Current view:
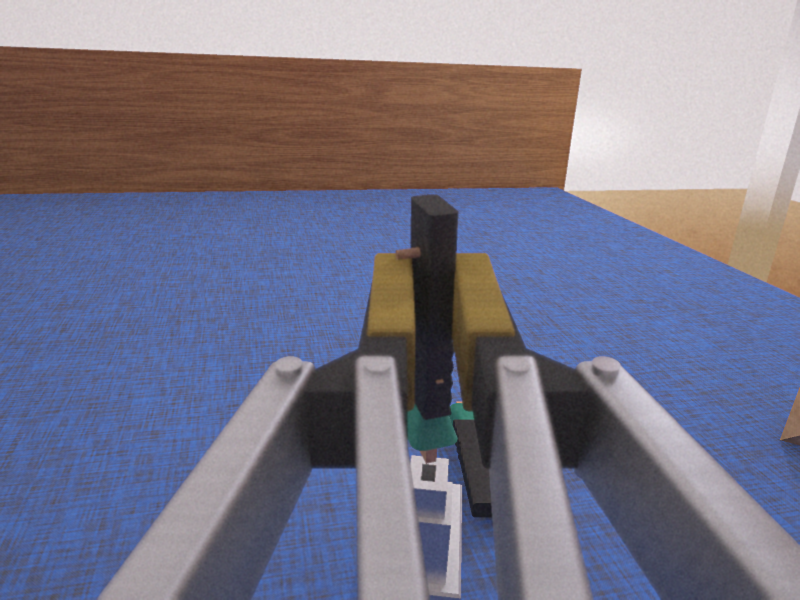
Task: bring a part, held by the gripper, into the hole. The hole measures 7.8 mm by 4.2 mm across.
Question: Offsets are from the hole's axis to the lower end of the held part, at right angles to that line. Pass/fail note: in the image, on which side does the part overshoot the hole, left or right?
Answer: Left

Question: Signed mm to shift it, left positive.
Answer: -0.8 mm

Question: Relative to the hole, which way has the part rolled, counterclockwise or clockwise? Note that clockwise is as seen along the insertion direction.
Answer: Counterclockwise

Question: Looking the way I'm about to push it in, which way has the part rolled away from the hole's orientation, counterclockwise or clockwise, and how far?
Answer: Counterclockwise, 23°.

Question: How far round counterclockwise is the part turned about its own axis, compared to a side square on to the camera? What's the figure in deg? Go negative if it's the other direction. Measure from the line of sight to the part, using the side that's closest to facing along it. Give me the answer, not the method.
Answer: 20

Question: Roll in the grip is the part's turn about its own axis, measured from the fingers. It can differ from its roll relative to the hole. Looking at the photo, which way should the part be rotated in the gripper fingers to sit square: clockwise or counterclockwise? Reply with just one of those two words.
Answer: clockwise

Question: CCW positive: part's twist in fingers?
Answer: +17°

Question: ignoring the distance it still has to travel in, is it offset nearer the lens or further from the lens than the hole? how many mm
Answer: nearer the lens, 4.1 mm

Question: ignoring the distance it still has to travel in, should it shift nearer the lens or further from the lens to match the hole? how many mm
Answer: further from the lens, 4.1 mm

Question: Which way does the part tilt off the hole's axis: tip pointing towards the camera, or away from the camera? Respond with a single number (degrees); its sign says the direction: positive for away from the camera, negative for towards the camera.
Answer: 4

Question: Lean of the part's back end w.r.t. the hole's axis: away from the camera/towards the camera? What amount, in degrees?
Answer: Towards, 4°

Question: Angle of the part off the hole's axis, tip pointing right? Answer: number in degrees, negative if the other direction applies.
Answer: 2

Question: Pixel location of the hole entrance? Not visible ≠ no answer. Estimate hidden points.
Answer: (428, 472)

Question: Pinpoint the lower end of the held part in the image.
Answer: (427, 455)

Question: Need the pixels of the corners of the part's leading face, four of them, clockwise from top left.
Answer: (418, 449), (428, 446), (436, 462), (425, 464)

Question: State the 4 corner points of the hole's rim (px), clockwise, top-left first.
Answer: (422, 463), (436, 465), (434, 481), (420, 480)

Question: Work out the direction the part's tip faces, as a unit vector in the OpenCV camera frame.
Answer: [0.00, 0.89, 0.45]

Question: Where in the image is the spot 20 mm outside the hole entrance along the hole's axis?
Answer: (432, 416)

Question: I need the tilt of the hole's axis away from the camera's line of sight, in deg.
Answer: 52°

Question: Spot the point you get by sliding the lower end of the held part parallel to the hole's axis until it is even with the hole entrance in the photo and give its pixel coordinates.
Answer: (425, 481)

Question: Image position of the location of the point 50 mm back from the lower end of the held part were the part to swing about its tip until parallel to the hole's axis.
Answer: (438, 296)
